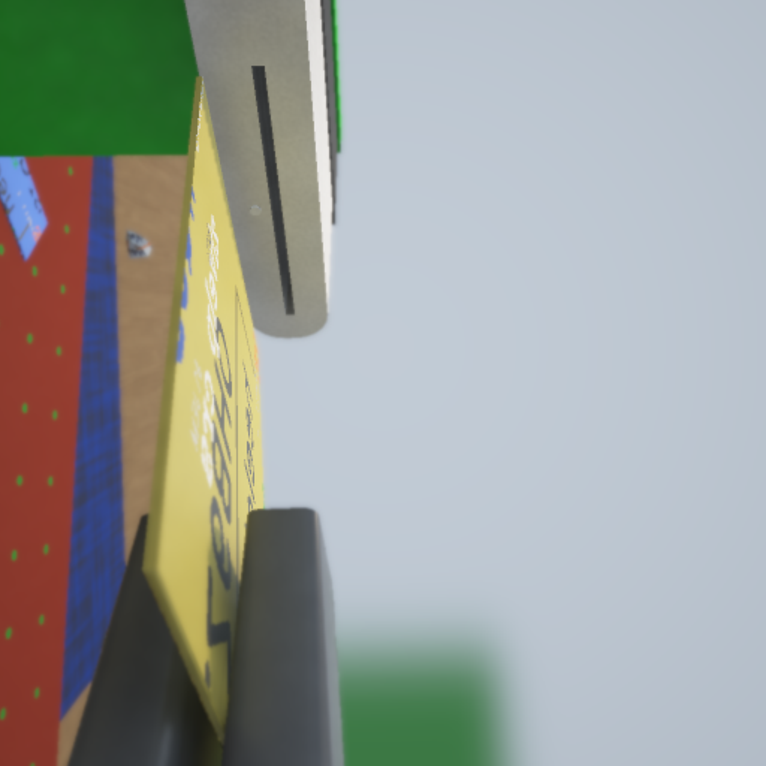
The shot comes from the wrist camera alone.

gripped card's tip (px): (231, 232)
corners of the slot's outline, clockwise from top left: (251, 68), (264, 68), (294, 313), (285, 313)
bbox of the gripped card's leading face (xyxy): [198, 84, 257, 346]
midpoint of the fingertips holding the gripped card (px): (244, 554)
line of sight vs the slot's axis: 39°
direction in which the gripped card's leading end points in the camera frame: [-0.15, -0.63, 0.76]
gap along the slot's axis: 8 mm
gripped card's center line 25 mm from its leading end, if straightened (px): (213, 340)
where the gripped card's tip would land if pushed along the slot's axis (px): (236, 205)

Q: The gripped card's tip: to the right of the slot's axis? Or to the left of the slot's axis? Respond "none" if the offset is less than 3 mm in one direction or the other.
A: left

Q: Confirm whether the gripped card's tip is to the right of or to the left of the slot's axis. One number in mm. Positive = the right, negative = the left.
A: -7

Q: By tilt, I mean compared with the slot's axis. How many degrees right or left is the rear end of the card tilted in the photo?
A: 5° right.

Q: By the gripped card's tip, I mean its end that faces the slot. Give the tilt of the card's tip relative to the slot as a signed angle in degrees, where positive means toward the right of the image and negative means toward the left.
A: -5°

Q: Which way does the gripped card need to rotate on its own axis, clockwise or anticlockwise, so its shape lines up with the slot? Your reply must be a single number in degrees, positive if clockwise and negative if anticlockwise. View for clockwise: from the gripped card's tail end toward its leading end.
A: 2

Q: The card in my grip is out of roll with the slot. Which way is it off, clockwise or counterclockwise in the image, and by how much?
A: Counterclockwise, by 2°.

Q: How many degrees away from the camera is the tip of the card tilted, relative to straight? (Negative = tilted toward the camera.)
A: 11°

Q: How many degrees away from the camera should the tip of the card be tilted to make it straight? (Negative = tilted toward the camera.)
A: -11°
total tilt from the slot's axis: 12°
